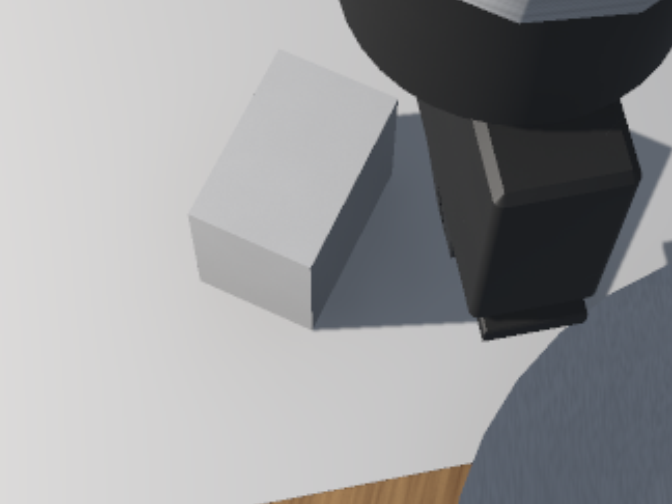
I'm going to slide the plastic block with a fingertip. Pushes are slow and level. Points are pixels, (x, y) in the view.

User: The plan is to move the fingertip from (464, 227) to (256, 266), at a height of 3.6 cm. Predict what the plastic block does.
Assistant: It slides, and turns clockwise by about 35° (seen from above).
